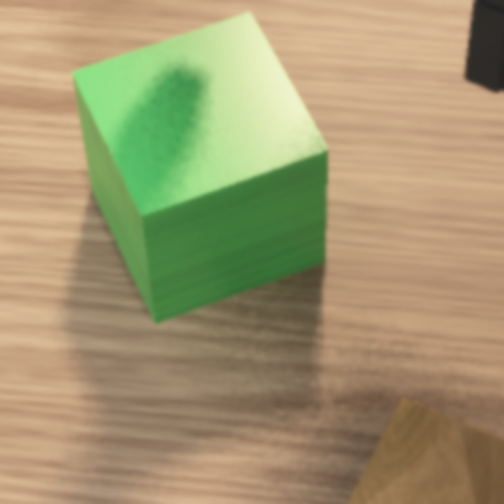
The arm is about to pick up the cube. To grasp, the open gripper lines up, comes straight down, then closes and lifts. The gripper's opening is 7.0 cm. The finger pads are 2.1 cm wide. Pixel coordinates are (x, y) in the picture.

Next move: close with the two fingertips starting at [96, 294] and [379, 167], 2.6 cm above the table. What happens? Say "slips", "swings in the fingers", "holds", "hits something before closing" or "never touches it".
holds
